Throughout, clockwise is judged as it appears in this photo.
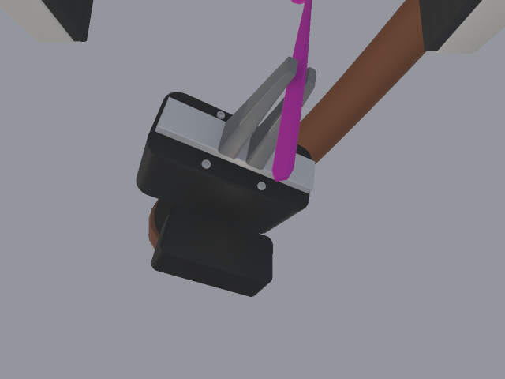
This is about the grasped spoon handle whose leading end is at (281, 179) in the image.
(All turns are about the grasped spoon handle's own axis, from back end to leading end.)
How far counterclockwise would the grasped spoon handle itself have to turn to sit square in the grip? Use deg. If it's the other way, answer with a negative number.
29
